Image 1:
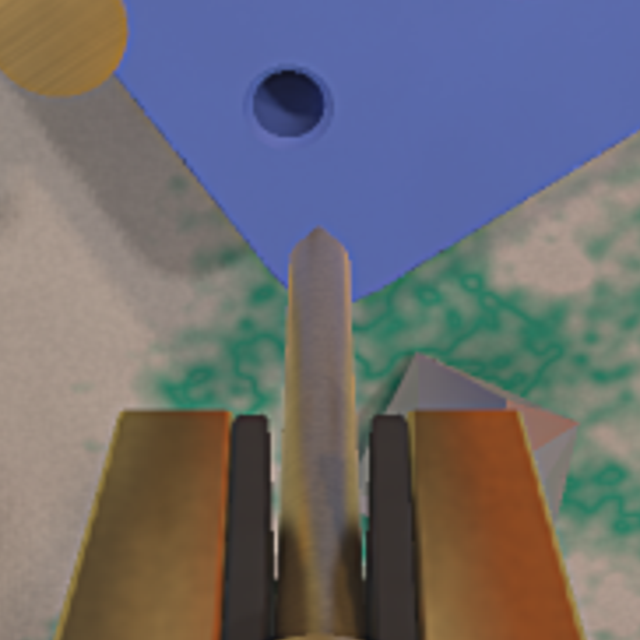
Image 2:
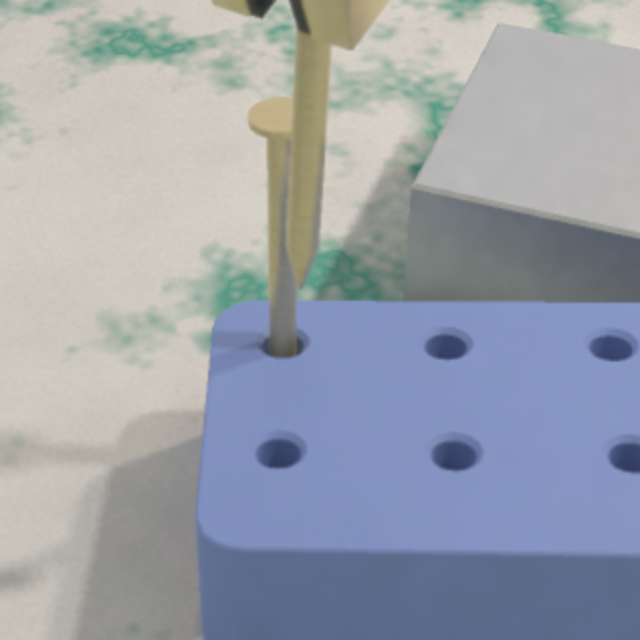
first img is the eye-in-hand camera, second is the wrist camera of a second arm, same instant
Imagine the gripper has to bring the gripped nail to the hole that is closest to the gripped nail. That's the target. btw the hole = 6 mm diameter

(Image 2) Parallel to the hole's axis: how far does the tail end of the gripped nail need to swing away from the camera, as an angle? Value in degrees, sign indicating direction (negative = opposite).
-3
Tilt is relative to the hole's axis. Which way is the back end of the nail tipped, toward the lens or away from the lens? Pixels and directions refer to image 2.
Away from the lens
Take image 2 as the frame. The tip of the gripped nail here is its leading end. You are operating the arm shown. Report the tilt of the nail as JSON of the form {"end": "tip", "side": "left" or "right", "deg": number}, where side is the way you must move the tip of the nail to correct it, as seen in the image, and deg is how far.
{"end": "tip", "side": "right", "deg": 2}
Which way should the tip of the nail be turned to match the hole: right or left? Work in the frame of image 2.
Right
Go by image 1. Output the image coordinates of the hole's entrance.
(288, 107)
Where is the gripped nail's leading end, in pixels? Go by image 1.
(319, 229)
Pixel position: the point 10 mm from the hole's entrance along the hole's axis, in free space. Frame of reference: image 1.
(286, 155)
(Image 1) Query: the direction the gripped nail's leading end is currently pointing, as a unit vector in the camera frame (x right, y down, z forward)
[0.00, -0.31, 0.95]
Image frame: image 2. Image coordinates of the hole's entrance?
(278, 449)
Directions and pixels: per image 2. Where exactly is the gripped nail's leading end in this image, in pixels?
(300, 287)
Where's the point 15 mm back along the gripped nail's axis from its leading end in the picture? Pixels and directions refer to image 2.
(306, 171)
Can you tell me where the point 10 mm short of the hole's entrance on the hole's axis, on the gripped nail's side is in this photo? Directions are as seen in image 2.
(277, 389)
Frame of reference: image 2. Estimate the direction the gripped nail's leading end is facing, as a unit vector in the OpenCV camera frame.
[-0.01, 0.73, 0.68]
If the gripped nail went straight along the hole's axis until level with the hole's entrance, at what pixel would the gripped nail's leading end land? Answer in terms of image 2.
(299, 452)
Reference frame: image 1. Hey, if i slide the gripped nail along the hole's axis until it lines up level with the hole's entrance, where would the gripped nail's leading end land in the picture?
(319, 94)
